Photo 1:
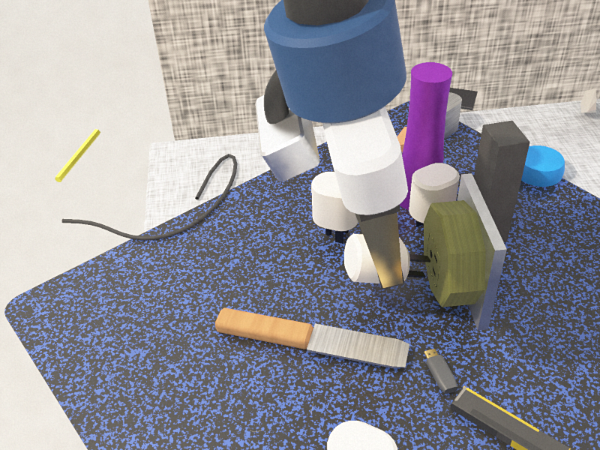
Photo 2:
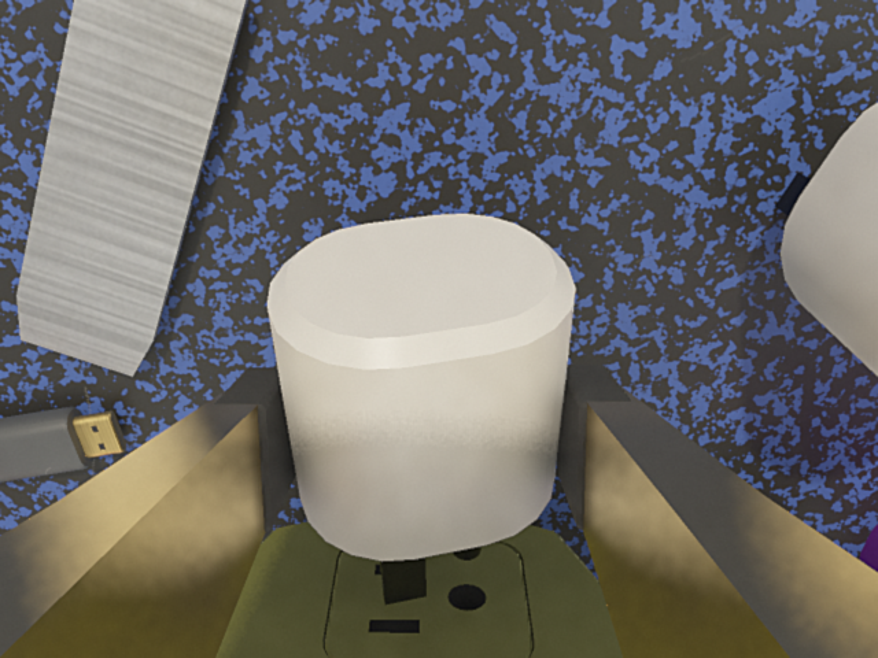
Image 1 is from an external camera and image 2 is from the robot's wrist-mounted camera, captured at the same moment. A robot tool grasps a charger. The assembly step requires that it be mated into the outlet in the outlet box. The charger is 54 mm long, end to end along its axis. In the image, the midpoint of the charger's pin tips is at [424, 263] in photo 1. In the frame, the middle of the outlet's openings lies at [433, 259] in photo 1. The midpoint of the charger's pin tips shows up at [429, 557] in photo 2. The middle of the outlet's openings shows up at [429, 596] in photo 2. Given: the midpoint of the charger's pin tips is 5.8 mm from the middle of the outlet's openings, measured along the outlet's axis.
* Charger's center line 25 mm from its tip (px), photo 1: [390, 260]
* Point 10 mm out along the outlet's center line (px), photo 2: [429, 544]
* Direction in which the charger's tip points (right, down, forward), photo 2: [0.01, 0.78, 0.62]
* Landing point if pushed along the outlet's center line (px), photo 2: [429, 586]
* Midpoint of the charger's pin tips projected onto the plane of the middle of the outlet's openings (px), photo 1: [432, 262]
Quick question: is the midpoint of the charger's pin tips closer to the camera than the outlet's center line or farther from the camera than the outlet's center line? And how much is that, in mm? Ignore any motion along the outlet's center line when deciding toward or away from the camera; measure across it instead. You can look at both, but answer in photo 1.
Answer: 1.6 mm farther
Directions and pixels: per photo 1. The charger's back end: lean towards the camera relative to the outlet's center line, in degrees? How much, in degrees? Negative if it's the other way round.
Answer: 11.2
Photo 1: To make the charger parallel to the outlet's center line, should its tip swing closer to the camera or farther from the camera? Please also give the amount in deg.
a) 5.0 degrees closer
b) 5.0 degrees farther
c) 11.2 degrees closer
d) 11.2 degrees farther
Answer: c
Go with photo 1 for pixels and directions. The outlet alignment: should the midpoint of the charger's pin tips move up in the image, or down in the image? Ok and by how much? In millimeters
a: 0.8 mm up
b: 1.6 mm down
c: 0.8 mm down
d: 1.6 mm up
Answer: d
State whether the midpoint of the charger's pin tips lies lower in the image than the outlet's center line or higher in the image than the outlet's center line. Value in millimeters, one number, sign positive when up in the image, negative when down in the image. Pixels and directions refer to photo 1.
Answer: -1.6
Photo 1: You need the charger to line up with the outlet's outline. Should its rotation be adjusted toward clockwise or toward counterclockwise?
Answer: It should be adjusted toward clockwise.
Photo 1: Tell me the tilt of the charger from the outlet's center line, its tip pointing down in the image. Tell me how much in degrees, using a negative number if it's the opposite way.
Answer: 9.1
